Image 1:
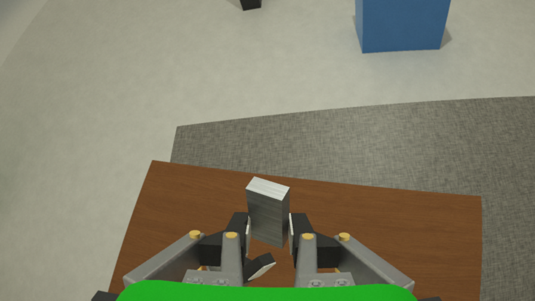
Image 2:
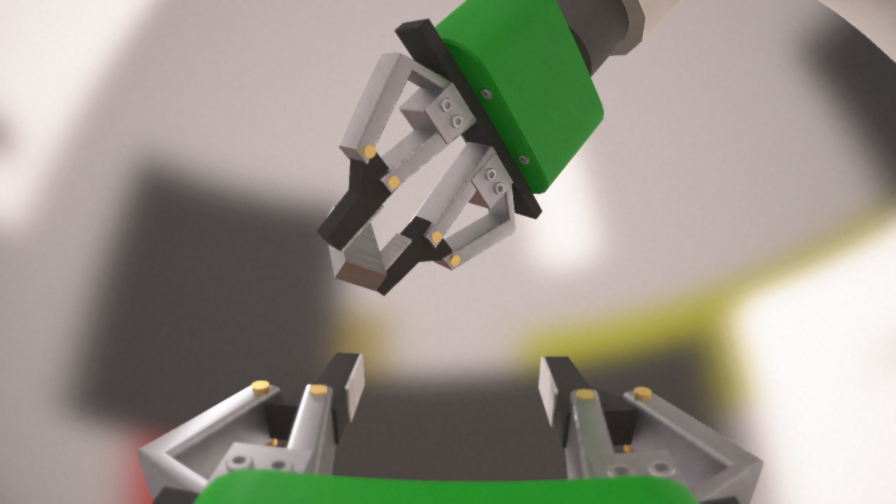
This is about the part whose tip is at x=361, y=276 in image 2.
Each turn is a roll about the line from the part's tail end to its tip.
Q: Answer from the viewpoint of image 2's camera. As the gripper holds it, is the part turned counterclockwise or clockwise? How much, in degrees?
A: Counterclockwise, 25°
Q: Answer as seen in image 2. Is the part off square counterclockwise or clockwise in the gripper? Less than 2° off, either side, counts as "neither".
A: Counterclockwise
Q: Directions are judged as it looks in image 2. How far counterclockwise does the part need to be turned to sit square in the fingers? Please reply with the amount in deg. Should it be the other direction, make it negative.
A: -25
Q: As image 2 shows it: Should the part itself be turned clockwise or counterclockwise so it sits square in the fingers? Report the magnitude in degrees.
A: Clockwise, 25°
